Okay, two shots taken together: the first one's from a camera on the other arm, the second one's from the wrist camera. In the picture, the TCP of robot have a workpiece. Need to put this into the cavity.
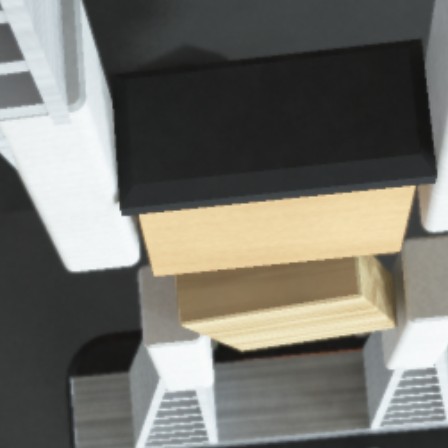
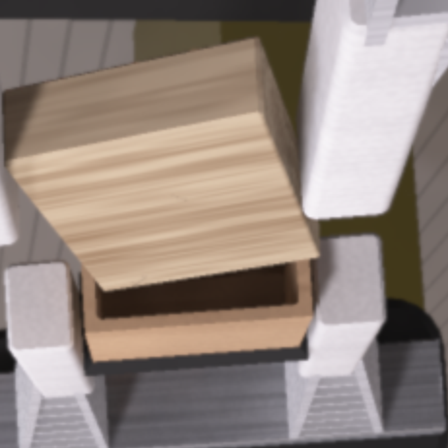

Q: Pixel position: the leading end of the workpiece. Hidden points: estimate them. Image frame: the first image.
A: (264, 281)
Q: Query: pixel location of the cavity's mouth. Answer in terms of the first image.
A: (271, 216)
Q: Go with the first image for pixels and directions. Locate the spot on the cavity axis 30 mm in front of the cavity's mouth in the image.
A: (272, 300)
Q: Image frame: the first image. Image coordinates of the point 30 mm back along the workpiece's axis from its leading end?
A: (310, 310)
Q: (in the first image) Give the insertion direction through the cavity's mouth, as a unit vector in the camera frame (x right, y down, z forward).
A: [-0.11, -0.18, -0.98]
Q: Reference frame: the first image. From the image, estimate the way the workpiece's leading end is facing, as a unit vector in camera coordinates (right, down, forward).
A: [-0.33, 0.01, -0.94]
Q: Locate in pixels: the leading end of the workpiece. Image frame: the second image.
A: (208, 242)
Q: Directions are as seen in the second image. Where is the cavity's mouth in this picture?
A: (195, 278)
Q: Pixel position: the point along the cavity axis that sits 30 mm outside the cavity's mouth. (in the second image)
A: (200, 213)
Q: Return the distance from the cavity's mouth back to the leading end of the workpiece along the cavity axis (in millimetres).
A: 20.0 mm
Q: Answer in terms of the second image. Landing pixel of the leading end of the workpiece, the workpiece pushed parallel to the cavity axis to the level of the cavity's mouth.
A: (203, 282)
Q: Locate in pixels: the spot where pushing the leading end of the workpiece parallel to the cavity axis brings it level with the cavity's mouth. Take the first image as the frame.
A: (263, 222)
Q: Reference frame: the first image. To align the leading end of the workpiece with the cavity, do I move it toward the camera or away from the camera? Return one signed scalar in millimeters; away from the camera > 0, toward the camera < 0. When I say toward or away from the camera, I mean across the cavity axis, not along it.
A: 0.7
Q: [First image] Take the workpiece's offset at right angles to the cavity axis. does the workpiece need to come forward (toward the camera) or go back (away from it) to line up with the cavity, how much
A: back, 0.7 mm
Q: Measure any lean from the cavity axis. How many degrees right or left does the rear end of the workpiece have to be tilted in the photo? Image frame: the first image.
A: 13° left.
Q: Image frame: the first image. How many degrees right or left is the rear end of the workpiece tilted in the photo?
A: 13° right.
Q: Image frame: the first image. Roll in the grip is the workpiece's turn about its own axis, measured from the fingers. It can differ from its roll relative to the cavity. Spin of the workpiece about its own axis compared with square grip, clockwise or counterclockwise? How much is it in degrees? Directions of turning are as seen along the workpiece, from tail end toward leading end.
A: Clockwise, 1 deg
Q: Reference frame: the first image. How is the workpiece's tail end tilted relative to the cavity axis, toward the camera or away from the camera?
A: Away
